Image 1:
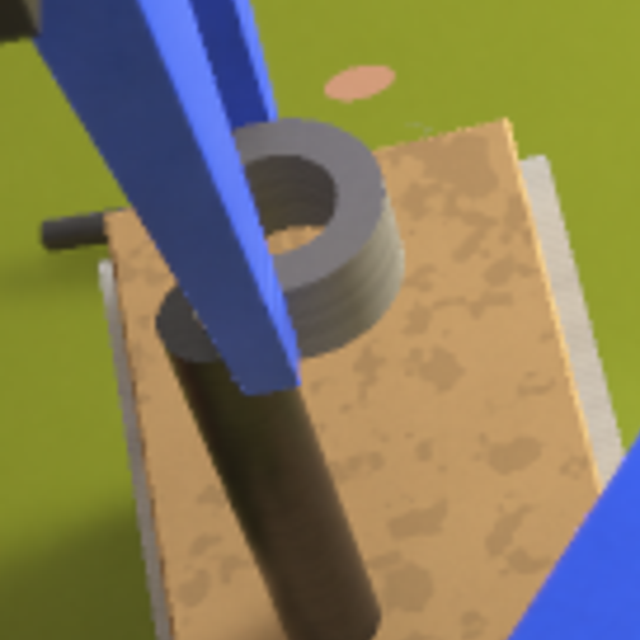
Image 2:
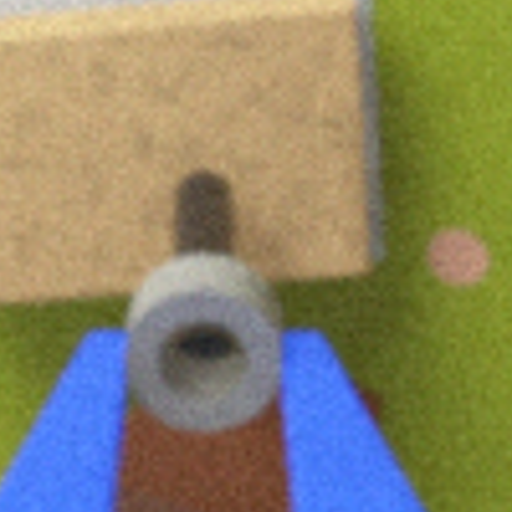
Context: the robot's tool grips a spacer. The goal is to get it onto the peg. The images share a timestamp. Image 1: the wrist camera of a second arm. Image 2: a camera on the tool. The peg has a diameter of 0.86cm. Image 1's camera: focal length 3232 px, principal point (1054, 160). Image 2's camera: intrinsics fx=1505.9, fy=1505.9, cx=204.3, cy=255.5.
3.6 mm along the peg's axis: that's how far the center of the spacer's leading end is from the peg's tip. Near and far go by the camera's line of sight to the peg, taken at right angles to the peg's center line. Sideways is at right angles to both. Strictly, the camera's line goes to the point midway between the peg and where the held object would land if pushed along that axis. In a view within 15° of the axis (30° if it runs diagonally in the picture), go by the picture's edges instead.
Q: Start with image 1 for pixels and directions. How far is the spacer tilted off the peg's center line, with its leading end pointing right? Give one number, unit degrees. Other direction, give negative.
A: -1
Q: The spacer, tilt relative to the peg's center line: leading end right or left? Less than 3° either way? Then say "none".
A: none
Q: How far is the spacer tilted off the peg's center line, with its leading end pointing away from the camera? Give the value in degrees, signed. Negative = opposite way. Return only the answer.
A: -2
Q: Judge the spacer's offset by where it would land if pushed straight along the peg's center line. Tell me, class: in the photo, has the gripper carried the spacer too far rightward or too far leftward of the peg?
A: It has carried it too far rightward.
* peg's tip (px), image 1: (211, 315)
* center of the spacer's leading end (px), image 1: (297, 276)
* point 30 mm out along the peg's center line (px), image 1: (117, 76)
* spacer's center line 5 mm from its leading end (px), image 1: (284, 236)
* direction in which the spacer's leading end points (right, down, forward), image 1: [0.01, 0.62, 0.78]
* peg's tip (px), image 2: (203, 365)
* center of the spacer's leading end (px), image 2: (206, 322)
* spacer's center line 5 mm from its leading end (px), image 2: (204, 343)
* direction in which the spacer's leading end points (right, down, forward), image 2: [0.04, -0.41, 0.91]
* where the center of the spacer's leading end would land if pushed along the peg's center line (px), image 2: (206, 307)
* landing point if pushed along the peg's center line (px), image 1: (306, 302)
